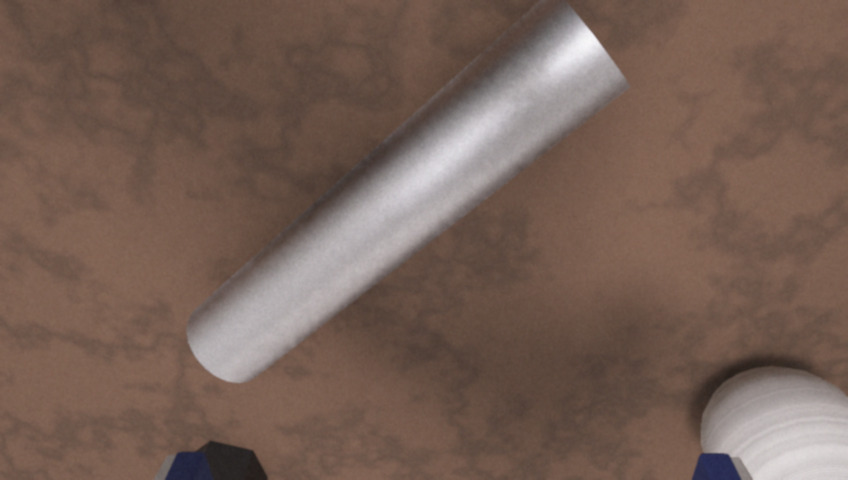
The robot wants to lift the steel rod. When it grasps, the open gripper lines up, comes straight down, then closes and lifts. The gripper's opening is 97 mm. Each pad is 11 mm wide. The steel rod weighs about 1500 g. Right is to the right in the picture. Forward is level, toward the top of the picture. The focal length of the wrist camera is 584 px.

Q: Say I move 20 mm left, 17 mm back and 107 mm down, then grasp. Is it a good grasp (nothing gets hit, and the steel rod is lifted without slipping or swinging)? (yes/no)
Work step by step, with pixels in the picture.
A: Open fingertips: (264, 258) and (521, 256)
Their height above the table: 16 mm
Way in: a finger hits the steel rod at (252, 298).
Answer: no
